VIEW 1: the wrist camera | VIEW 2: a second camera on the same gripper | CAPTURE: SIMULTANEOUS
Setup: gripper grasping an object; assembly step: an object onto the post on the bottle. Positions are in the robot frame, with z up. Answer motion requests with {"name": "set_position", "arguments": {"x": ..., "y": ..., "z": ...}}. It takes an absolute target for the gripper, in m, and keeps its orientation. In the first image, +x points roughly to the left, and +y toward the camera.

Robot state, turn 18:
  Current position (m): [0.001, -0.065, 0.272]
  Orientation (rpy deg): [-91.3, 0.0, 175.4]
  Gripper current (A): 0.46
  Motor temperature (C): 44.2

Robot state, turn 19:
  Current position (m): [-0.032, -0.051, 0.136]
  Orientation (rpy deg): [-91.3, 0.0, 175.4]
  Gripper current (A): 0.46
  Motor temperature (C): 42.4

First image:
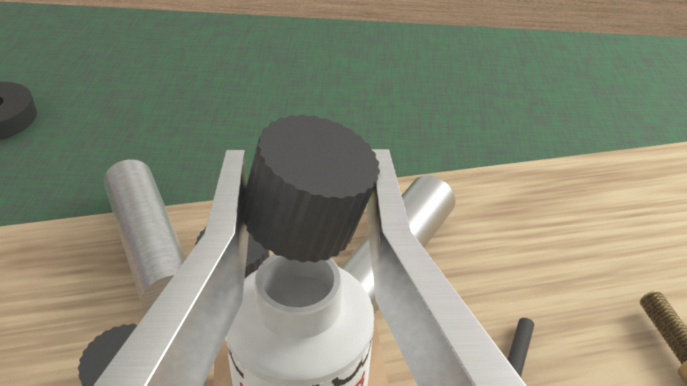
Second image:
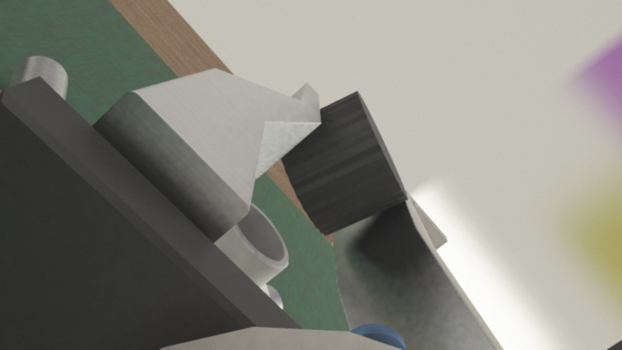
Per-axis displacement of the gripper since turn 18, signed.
[-0.033, 0.014, -0.136]
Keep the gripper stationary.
{"name": "set_position", "arguments": {"x": -0.032, "y": -0.051, "z": 0.136}}
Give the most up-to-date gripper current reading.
0.46 A
